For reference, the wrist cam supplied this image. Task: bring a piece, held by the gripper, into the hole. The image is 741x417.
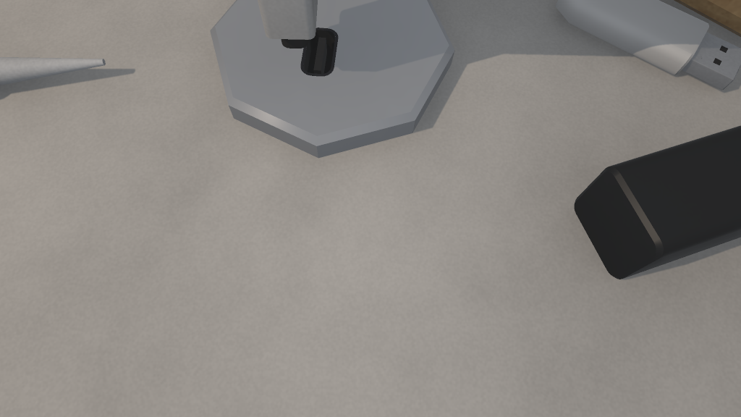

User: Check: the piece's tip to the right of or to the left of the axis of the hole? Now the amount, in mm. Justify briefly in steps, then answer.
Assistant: Tip at (296, 26), hole at (319, 51)
Gap along the axis ≈ 10.2 mm
Pushed straight in, it lands at (301, 56)
Its miss has a component of 18.9 px to the left
Scale that way ≈ 3.86 px/mm
Offset = 18.9 / 3.86 = 4.9 mm
So: Left, 4.9 mm
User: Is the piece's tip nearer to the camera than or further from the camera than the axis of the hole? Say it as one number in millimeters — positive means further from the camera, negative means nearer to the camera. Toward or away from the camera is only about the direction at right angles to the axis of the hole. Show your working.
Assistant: Tip at (296, 26), hole at (319, 51)
Gap along the axis ≈ 10.2 mm
Pushed straight in, it lands at (301, 56)
Its miss has a component of 2.6 px nearer to the camera
Scale that way ≈ 3.03 px/mm
Offset = 2.6 / 3.03 = 0.9 mm
So: -0.9
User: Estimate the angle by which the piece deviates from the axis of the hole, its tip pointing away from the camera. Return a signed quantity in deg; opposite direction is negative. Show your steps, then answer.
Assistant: If it were straight, the piece would be seen about 45° from end-on
It's seen about 45° from end-on
Its back end leans 45 - 45 = 0°
So: 0
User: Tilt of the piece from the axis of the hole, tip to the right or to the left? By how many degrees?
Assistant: 0°
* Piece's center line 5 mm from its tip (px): (294, 10)
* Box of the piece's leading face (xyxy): [281, 5, 311, 49]
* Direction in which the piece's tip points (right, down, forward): [-0.02, 0.40, 0.91]
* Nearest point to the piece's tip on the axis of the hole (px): (316, 22)
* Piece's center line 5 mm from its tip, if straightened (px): (294, 10)
